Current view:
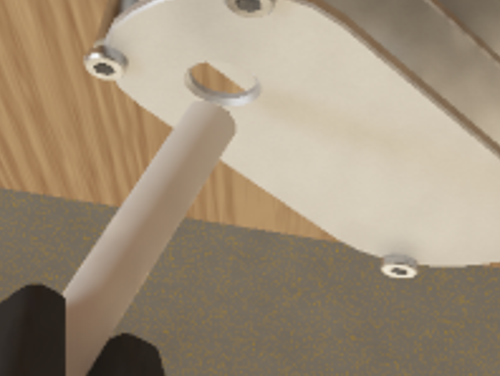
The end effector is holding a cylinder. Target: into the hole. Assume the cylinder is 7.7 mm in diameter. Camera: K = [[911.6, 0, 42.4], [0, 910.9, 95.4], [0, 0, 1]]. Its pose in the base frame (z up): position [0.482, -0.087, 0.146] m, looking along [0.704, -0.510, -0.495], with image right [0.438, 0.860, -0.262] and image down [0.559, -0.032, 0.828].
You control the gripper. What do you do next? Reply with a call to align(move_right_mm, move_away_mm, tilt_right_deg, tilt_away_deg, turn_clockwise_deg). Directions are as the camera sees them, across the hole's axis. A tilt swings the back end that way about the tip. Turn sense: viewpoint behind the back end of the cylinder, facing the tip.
align(0.1, 0.7, 17, 8, 0)
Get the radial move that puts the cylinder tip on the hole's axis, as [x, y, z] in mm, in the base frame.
[0.7, -0.2, 0.0]
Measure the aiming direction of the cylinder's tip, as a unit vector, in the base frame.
[0.24, 0.21, -0.95]
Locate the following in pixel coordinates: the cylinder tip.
[215, 114]
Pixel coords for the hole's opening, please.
[222, 84]
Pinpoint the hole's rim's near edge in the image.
[225, 65]
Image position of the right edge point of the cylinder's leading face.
[232, 122]
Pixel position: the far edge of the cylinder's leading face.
[212, 125]
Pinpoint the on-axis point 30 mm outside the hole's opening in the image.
[184, 270]
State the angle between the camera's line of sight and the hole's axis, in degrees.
57°
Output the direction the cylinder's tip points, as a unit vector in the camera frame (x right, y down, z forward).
[0.53, -0.66, 0.53]
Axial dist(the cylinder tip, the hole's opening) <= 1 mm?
No
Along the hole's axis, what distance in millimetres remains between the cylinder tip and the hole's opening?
5.8 mm
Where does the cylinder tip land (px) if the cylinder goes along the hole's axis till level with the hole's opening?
[221, 81]
